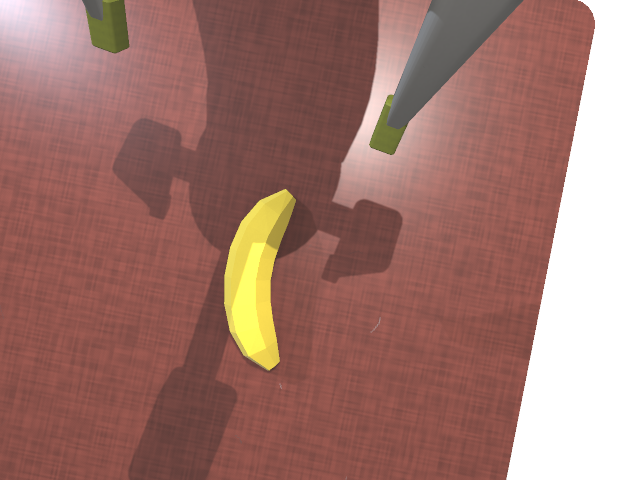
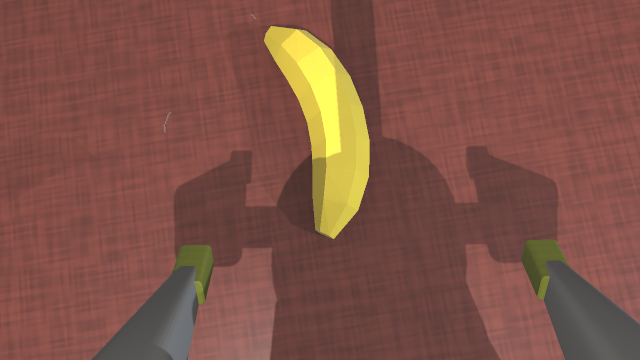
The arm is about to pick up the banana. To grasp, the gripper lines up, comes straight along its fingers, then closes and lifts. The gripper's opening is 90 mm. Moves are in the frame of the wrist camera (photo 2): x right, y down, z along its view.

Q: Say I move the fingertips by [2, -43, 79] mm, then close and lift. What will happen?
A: The fingers miss it, and close on air.
